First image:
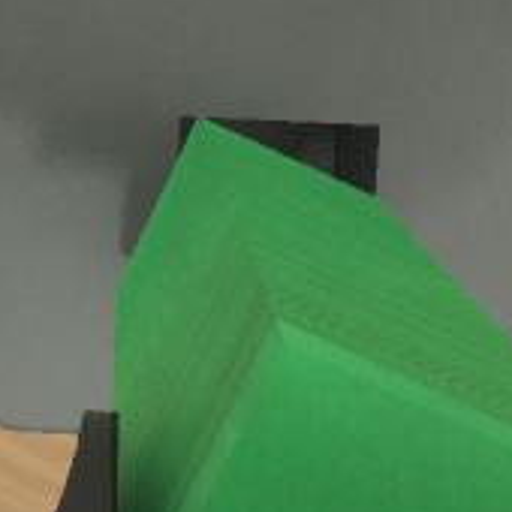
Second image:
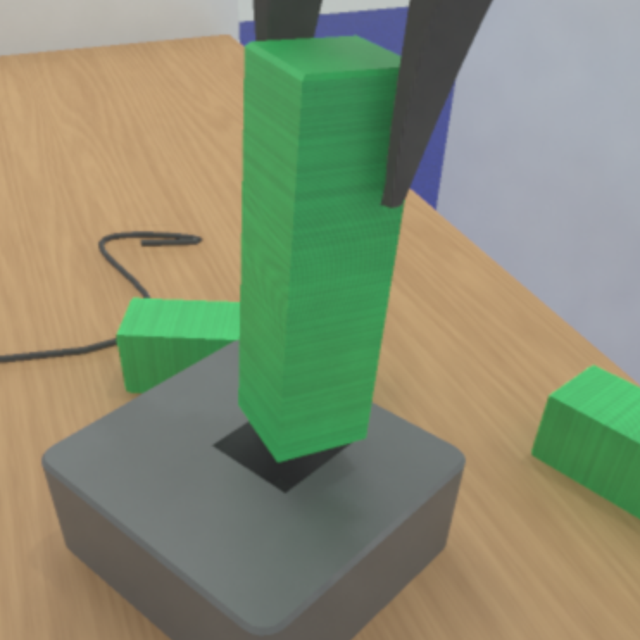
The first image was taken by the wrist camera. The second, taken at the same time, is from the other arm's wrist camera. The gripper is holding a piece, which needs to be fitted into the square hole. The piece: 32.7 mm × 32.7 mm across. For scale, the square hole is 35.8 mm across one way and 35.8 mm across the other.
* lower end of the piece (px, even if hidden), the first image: (243, 240)
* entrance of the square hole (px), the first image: (273, 219)
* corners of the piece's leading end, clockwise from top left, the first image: (201, 124), (363, 198), (284, 353), (126, 281)
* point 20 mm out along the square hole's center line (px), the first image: (290, 240)
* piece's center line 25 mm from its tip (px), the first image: (258, 280)
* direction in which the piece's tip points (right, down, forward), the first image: [0.05, -0.15, 0.99]
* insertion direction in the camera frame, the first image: [0.03, -0.09, 1.00]
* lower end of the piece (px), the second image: (300, 424)
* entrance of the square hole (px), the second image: (282, 443)
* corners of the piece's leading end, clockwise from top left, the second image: (242, 409), (319, 391), (360, 440), (279, 461)
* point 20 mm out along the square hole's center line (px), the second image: (282, 399)
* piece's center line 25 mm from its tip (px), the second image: (306, 362)
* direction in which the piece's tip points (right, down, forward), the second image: [-0.04, 0.74, 0.67]
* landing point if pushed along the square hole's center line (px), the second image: (299, 449)
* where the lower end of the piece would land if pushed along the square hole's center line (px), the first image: (236, 228)
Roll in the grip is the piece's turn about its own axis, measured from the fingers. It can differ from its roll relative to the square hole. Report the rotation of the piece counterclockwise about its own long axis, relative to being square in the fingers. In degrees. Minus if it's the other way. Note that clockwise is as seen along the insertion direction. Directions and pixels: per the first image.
-22
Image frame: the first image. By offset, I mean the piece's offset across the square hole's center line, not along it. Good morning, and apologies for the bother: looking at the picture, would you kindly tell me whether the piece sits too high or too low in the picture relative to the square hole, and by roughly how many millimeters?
Too low, by 2 mm
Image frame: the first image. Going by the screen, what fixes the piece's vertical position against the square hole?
Bring it higher
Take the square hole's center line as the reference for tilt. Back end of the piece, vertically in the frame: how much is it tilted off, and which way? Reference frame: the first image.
3°, down
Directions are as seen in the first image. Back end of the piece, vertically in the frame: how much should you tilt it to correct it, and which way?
3°, up
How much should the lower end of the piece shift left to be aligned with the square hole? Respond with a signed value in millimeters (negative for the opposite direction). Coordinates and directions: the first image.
-7
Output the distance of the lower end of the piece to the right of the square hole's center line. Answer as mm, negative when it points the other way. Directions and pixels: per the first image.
-7
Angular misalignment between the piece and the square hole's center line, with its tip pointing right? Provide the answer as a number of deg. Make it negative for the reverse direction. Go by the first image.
1
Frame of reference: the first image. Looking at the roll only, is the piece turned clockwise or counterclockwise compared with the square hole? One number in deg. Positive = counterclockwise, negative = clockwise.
-22
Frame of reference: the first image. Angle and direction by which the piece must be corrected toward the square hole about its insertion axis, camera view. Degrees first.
22° counterclockwise
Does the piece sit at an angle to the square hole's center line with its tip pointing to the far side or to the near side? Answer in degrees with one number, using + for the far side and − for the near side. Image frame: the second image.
-2
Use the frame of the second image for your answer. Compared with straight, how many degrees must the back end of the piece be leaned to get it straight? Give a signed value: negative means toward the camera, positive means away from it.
-2°
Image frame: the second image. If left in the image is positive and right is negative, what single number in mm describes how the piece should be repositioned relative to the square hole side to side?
+6 mm
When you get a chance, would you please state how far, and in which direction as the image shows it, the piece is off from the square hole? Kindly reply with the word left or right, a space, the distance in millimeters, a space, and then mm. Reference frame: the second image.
right 6 mm
